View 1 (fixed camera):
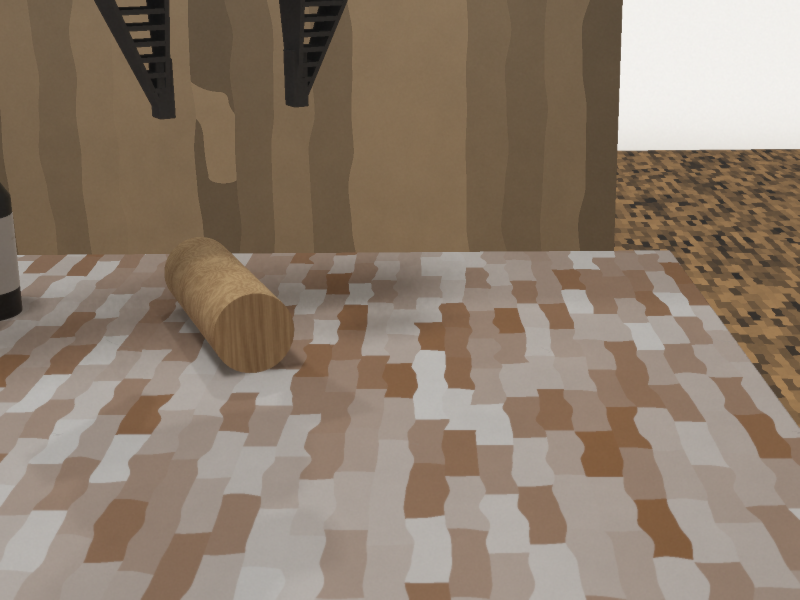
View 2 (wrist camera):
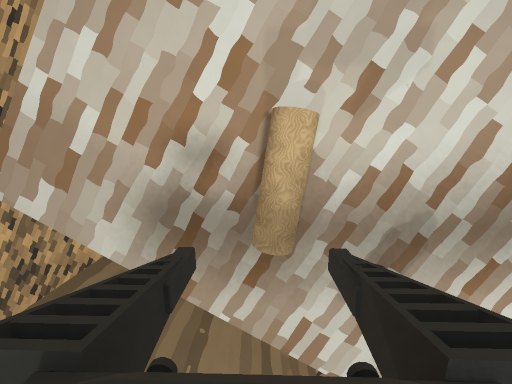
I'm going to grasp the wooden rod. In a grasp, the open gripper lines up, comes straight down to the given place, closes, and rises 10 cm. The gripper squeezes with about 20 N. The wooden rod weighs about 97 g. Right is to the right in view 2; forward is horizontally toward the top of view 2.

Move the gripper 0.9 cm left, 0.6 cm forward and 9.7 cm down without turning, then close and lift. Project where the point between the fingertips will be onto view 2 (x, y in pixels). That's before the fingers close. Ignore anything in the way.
(252, 201)

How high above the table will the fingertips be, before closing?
1.9 cm

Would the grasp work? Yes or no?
No
